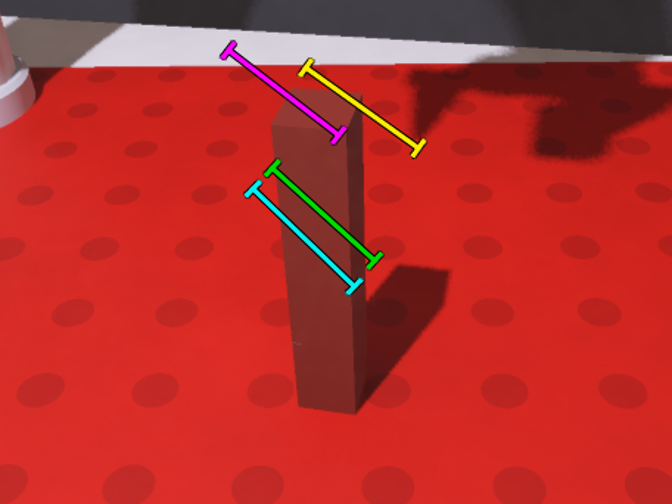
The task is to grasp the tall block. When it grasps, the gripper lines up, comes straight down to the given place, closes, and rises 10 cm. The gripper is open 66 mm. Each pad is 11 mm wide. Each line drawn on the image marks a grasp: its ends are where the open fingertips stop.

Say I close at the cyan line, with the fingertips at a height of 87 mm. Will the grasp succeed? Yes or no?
No
